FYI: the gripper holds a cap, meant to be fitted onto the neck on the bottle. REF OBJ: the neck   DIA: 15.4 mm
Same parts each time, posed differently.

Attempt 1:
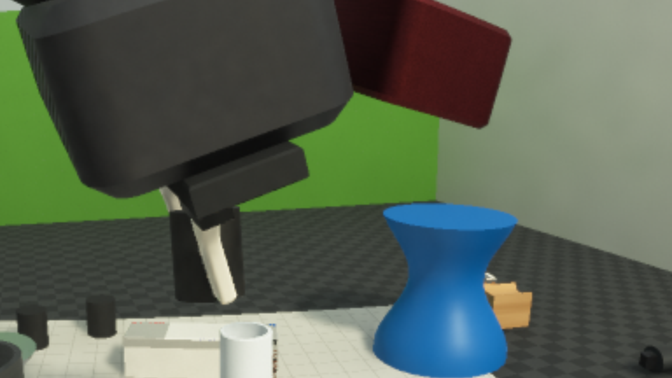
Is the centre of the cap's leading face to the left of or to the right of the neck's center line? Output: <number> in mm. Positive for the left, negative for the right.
+10.1
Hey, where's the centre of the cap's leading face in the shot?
(210, 296)

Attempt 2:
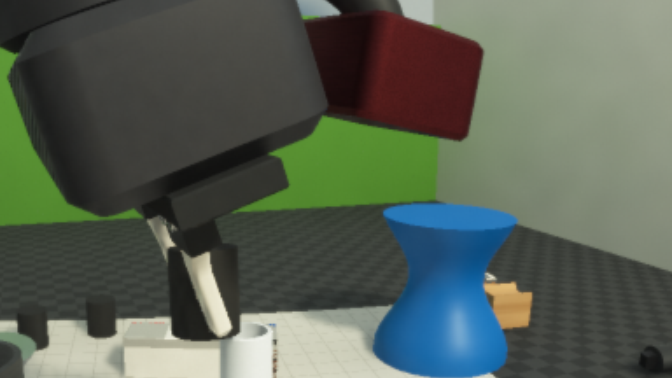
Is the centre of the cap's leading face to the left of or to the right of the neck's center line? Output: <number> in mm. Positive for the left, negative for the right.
+11.4
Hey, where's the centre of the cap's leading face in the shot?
(206, 332)

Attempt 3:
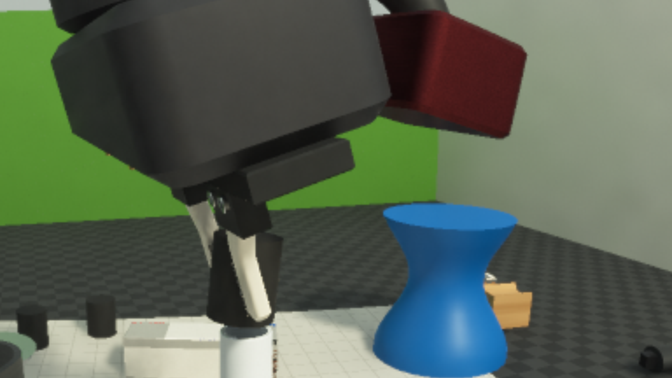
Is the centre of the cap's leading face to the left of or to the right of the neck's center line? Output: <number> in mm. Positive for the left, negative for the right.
+1.8
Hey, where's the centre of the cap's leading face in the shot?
(239, 317)

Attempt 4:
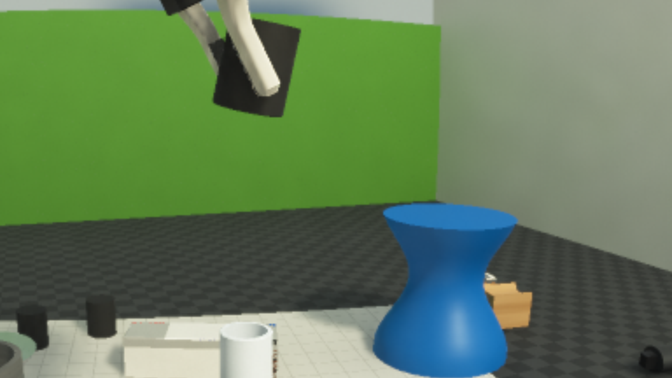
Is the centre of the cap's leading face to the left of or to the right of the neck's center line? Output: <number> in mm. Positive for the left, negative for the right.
-0.1
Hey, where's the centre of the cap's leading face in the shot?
(247, 109)

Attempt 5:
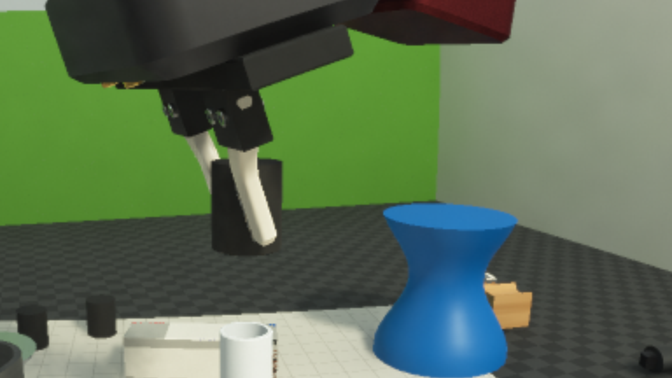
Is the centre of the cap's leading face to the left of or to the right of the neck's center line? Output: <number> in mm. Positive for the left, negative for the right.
0.0
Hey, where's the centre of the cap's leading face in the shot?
(246, 247)

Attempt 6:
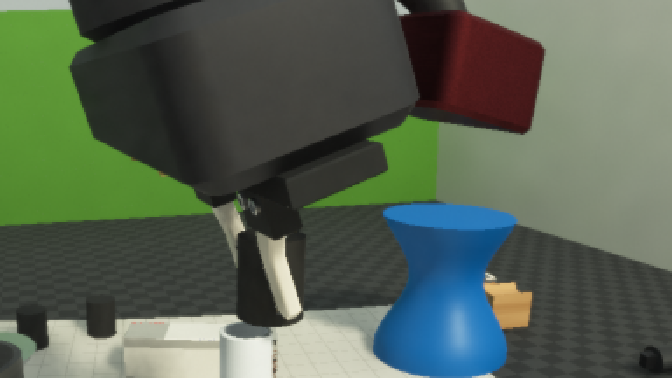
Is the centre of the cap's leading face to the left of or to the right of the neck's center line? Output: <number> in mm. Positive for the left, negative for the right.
-6.9
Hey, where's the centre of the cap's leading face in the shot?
(270, 316)

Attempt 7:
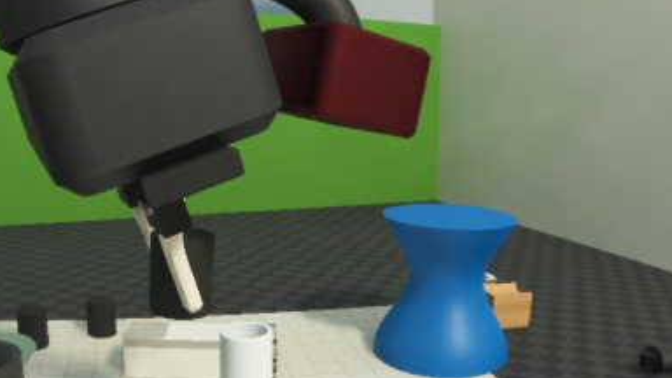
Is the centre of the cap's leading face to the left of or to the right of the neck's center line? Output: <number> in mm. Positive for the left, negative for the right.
+19.6
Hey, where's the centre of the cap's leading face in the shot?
(180, 310)

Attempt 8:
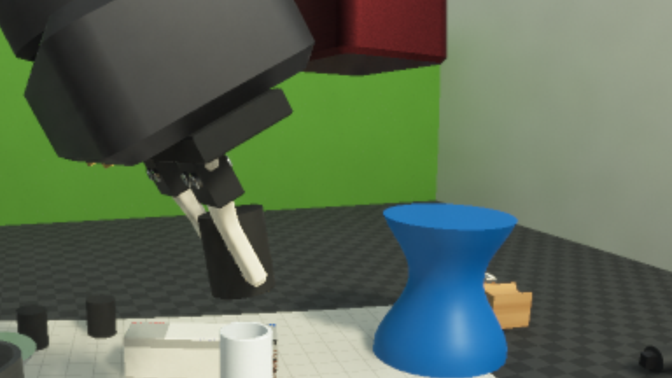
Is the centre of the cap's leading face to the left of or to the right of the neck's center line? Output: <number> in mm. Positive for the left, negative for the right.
+0.7
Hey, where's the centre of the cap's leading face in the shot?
(243, 289)
